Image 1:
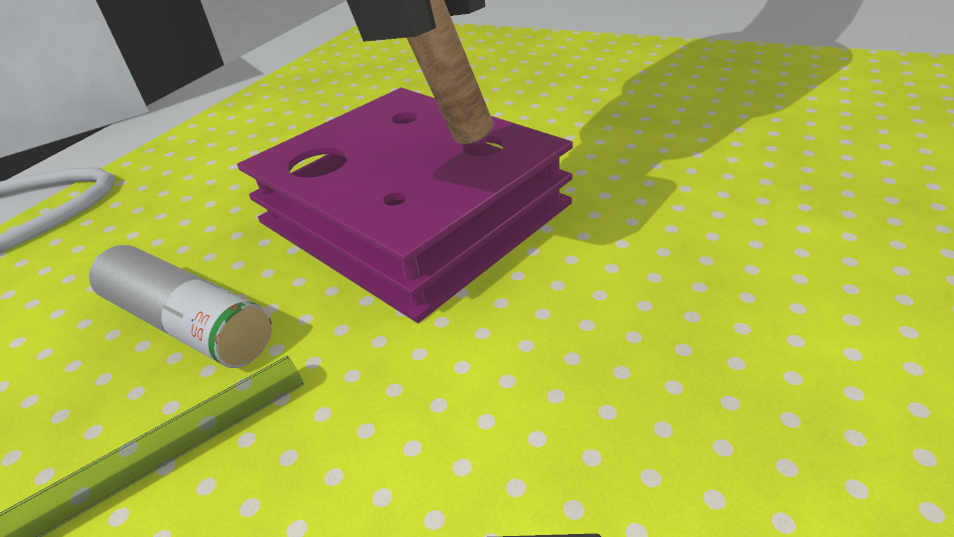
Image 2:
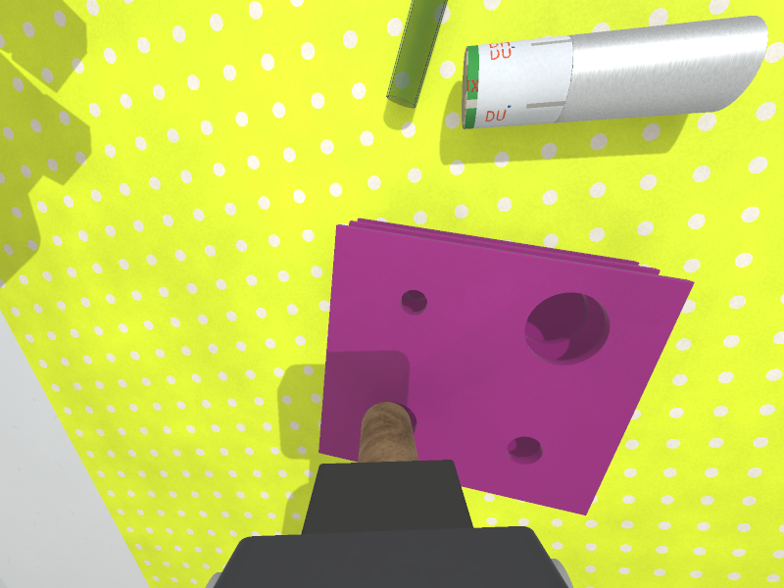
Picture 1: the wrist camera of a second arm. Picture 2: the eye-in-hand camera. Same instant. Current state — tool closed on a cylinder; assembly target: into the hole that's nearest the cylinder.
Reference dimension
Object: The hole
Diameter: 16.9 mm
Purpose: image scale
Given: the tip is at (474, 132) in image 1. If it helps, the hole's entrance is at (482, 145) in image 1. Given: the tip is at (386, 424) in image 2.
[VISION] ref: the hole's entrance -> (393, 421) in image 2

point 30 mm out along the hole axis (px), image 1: (476, 70)
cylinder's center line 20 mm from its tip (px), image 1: (453, 85)
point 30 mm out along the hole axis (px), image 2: (377, 497)
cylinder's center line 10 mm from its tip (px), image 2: (387, 441)
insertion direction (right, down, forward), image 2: [0.15, -0.30, 0.94]
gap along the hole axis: 8.7 mm
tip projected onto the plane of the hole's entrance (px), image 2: (390, 407)
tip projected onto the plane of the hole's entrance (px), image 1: (476, 153)

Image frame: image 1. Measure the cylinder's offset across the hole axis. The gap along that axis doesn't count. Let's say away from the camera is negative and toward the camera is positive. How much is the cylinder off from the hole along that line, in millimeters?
+5.6 mm

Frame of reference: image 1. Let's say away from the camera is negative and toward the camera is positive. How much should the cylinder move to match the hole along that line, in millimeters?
-5.6 mm

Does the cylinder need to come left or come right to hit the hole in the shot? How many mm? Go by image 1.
Right, 2.8 mm

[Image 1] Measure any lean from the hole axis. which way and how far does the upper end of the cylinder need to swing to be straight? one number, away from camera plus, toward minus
+3°

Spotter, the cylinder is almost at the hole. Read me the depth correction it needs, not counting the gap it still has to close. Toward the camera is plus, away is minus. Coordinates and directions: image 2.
-5.8 mm

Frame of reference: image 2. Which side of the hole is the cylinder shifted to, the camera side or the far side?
The camera side, 5.8 mm.
